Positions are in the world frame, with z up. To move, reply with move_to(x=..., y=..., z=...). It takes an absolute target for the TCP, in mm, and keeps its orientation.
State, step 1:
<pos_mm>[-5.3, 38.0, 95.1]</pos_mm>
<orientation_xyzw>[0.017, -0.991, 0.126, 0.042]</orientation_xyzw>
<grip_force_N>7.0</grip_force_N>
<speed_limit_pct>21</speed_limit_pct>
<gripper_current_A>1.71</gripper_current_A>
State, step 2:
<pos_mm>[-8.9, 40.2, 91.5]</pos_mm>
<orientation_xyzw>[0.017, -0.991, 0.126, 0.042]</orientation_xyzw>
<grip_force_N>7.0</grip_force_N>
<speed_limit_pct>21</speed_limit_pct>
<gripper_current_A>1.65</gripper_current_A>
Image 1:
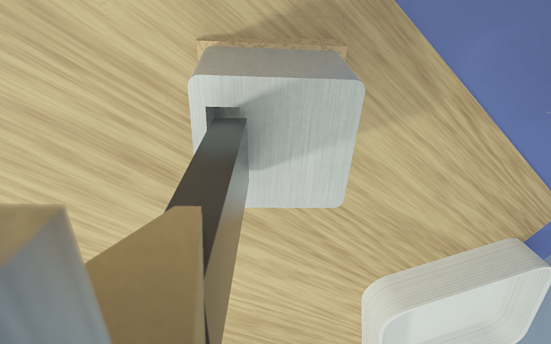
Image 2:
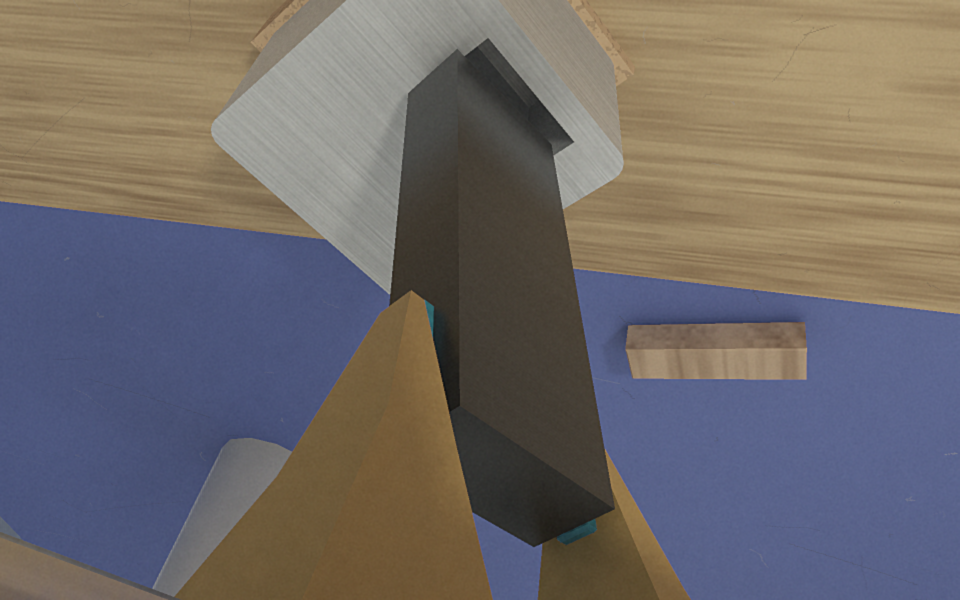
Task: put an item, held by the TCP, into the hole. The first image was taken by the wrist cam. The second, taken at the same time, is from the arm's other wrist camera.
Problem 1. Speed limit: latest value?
21%

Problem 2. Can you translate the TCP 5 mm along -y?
move_to(x=-8.9, y=35.2, z=91.5)

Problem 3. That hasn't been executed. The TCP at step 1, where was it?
[-5.3, 38.0, 95.1]
